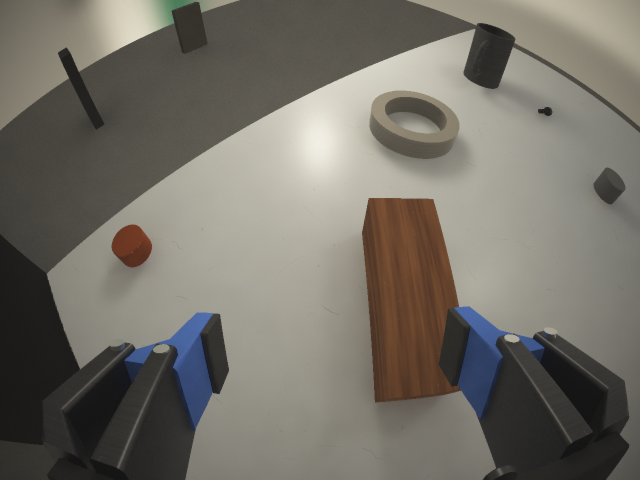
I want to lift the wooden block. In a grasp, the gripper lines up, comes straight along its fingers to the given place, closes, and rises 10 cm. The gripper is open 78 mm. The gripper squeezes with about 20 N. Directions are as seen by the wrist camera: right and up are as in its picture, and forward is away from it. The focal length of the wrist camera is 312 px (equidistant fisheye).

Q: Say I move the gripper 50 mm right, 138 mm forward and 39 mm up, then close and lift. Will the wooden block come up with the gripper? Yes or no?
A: Yes

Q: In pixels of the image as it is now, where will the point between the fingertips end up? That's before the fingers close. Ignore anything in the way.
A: [390, 235]
